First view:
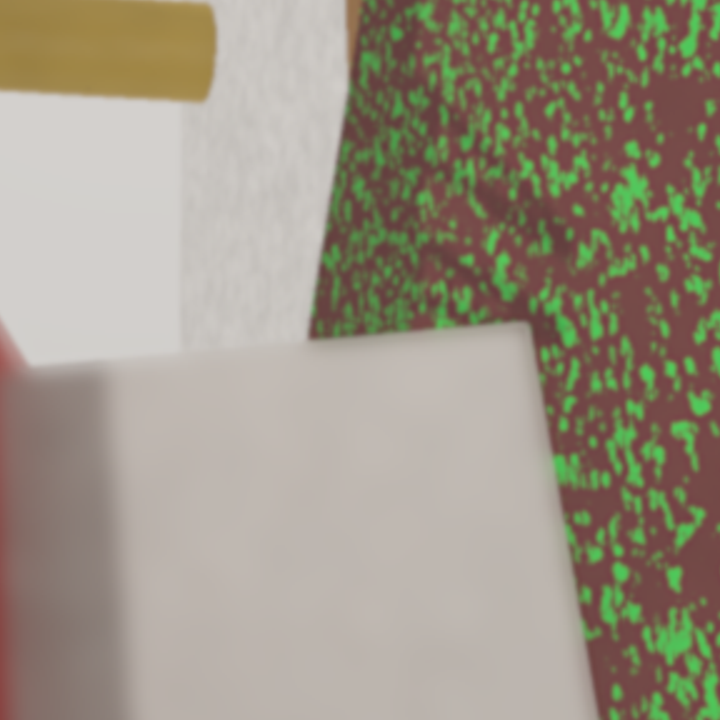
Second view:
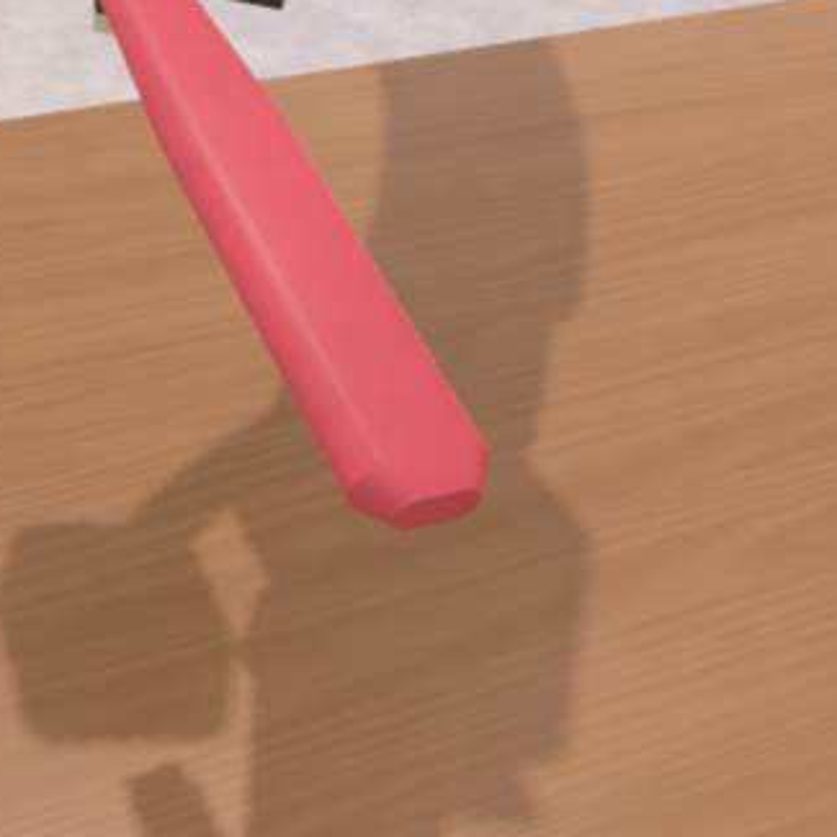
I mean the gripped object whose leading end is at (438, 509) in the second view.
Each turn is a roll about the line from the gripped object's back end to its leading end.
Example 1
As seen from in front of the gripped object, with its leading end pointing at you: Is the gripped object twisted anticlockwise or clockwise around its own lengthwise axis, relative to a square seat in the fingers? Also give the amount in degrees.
clockwise, 5 degrees
